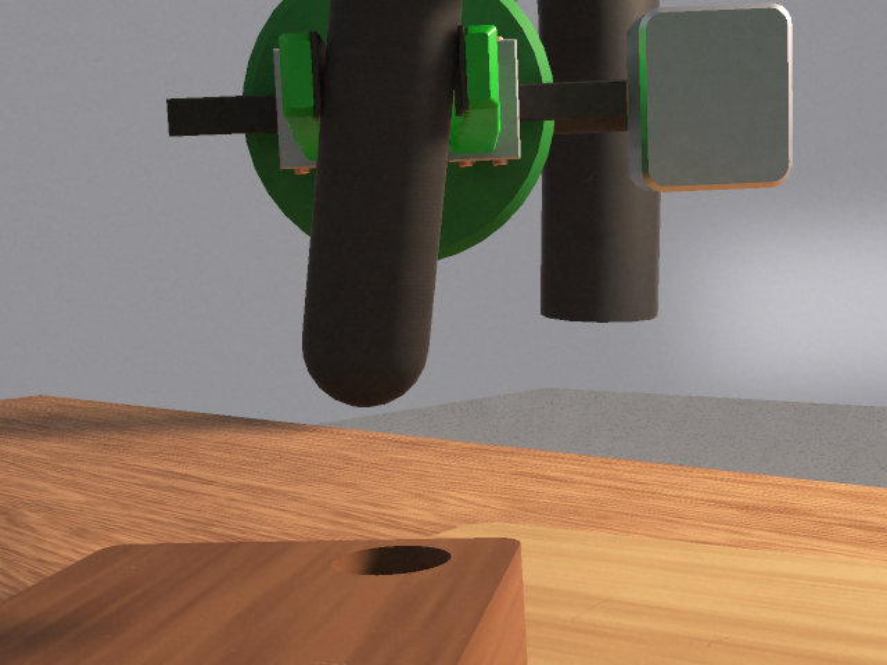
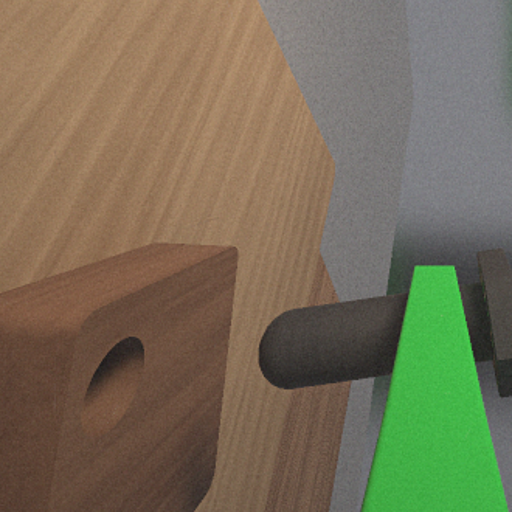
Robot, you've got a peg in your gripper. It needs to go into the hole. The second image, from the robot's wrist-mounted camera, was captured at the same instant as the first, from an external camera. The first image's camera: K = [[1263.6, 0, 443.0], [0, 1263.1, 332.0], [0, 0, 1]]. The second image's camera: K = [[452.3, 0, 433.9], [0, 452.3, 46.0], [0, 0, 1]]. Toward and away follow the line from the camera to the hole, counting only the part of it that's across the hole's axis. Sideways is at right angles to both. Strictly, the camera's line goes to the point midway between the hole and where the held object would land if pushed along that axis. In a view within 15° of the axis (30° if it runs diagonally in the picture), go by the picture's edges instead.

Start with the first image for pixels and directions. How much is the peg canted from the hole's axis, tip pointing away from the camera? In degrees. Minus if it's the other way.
+4.8

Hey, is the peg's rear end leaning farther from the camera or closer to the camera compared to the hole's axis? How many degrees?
Closer, 4.8°

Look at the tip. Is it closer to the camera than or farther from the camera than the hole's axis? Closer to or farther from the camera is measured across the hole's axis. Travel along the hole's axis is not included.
Closer

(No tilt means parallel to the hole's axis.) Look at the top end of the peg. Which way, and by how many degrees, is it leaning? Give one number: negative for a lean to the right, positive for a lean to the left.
-8.7°
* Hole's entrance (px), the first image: (391, 559)
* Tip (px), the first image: (360, 404)
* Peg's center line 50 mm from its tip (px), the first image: (388, 87)
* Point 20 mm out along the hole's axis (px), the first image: (384, 447)
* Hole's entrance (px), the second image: (115, 384)
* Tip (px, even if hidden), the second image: (261, 352)
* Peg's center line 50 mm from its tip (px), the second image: (427, 328)
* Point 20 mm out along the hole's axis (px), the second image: (189, 389)
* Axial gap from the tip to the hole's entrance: 3.0 cm
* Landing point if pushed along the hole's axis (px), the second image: (165, 345)
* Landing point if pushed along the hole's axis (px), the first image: (371, 589)
